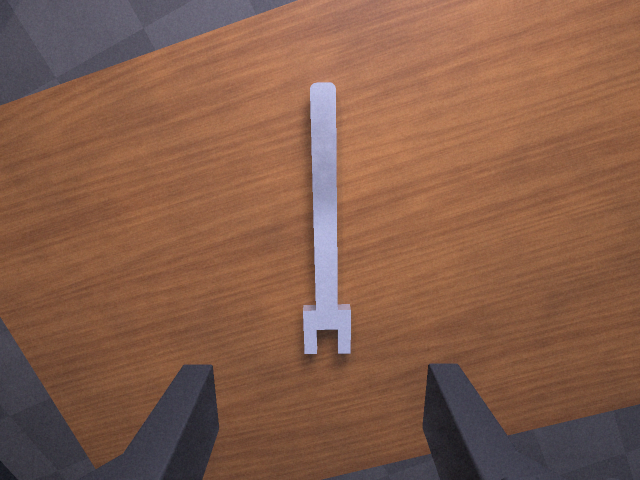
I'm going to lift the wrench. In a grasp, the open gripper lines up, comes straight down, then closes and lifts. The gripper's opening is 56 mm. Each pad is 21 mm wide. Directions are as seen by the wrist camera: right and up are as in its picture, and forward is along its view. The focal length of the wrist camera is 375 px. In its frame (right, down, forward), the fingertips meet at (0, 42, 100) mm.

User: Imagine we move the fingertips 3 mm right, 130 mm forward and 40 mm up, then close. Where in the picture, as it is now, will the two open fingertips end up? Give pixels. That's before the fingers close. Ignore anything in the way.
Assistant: (279, 244) and (370, 243)

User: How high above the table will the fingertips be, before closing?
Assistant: 5 mm

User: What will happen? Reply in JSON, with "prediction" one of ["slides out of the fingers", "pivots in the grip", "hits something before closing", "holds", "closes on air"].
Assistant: {"prediction": "holds"}

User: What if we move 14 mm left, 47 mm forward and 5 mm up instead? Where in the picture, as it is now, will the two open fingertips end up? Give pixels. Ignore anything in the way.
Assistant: (212, 335) and (355, 334)

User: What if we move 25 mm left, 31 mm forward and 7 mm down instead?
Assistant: (169, 381) and (329, 380)
